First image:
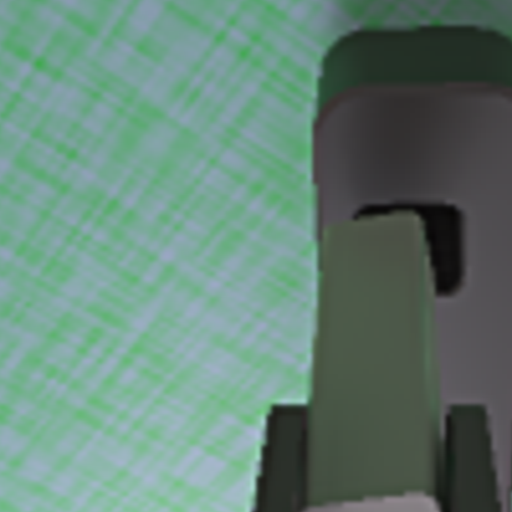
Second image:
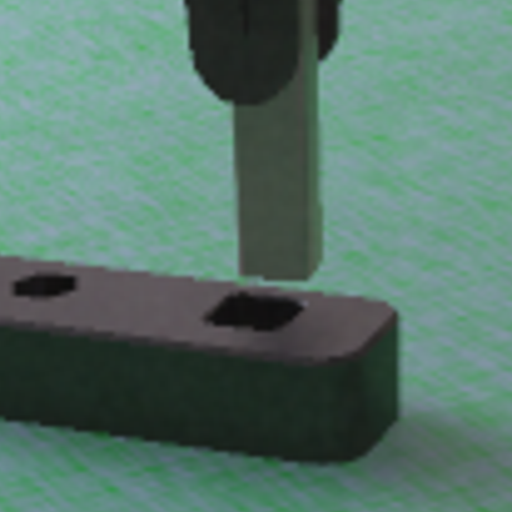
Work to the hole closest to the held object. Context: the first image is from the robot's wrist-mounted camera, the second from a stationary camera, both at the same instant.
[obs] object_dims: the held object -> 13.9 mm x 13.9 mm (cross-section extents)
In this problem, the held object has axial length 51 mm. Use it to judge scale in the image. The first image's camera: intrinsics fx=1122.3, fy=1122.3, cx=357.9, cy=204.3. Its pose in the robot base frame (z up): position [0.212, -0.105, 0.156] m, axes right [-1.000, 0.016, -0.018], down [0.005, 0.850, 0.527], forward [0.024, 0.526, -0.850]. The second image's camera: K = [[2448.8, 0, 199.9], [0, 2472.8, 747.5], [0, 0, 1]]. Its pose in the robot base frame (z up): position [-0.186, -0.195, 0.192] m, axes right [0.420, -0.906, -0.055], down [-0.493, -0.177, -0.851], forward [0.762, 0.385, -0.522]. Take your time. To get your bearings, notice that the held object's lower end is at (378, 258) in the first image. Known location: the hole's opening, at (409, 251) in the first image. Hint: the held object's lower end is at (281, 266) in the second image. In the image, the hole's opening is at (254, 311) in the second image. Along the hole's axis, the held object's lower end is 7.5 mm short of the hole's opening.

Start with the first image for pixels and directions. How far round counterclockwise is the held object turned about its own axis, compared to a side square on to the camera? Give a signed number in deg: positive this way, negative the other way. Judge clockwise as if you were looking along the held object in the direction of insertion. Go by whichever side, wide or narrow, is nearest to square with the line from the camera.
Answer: 11

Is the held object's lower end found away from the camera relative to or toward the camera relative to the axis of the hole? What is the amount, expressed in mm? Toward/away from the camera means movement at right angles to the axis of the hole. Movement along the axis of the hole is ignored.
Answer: Toward, 3.9 mm

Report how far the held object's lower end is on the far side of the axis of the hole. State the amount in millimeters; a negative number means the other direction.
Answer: -3.9

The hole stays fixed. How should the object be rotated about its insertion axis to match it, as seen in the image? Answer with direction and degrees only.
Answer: clockwise 10 degrees

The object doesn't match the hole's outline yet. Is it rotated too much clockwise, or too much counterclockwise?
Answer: It's rotated too much counterclockwise.
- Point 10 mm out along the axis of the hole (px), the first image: (411, 292)
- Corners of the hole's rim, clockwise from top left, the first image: (354, 205), (465, 205), (461, 294), (356, 295)
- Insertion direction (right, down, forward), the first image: [0.02, -0.53, 0.85]
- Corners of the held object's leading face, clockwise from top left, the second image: (254, 252), (325, 254), (309, 281), (236, 278)
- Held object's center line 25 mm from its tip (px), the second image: (276, 134)
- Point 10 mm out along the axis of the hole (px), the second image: (252, 259)
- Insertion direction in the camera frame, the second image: [0.05, 0.85, 0.52]
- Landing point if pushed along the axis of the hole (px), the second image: (283, 304)
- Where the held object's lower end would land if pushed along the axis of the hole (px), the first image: (378, 229)
